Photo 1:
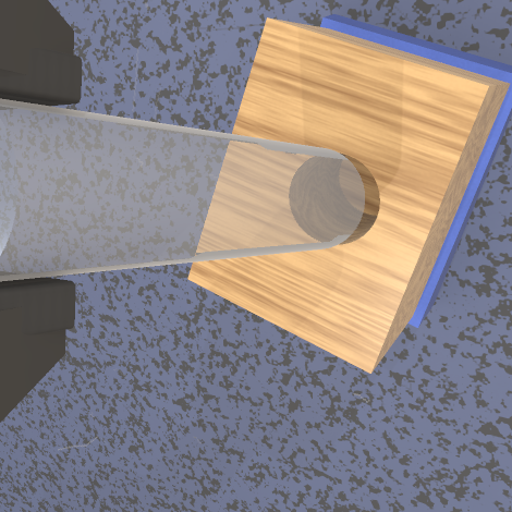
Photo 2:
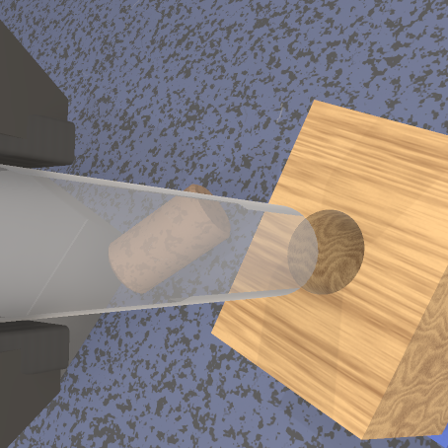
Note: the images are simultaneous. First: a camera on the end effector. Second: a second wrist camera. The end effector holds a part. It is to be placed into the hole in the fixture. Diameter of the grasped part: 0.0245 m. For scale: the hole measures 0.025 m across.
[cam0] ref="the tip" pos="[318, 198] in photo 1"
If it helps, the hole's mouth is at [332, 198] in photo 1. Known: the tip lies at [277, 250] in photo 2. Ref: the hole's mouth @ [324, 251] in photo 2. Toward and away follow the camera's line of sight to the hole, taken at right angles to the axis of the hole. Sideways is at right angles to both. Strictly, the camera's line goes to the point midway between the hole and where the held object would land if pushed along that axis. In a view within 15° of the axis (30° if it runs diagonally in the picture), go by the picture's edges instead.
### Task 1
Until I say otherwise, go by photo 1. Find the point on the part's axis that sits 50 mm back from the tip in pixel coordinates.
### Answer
[196, 195]

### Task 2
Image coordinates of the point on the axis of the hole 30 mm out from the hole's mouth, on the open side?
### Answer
[292, 218]

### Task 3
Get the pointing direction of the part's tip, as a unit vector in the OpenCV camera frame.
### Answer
[0.61, 0.03, 0.79]

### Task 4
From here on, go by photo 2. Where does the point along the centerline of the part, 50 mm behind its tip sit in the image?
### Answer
[164, 247]

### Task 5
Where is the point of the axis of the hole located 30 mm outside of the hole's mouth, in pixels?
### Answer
[263, 231]

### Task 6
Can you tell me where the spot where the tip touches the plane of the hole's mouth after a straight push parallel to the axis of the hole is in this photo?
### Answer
[315, 262]

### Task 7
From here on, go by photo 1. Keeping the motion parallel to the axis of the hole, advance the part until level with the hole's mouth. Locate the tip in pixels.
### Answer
[342, 187]

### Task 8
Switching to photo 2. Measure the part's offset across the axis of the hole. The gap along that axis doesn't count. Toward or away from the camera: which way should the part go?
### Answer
Toward the camera

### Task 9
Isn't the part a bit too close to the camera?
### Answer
No

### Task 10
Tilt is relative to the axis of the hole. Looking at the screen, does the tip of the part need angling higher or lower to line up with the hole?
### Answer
Lower

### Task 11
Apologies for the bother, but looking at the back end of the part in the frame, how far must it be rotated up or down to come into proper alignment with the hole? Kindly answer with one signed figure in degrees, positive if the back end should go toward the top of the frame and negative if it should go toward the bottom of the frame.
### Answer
+7°

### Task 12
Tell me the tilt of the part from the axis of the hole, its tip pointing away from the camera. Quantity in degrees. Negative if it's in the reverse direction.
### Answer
10
